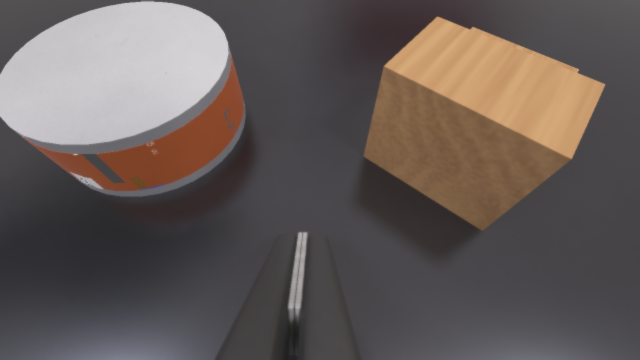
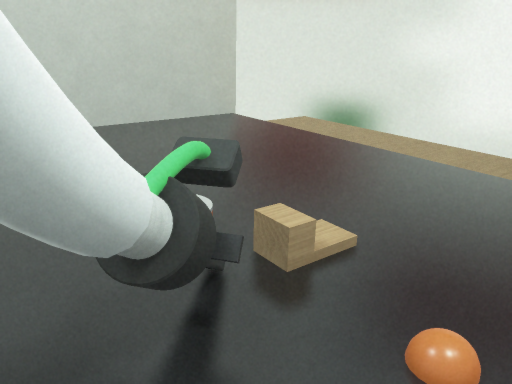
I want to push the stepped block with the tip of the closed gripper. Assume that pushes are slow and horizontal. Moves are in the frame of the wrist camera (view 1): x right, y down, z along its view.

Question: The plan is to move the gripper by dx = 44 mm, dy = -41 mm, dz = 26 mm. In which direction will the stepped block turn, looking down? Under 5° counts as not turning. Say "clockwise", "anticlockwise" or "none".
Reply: clockwise
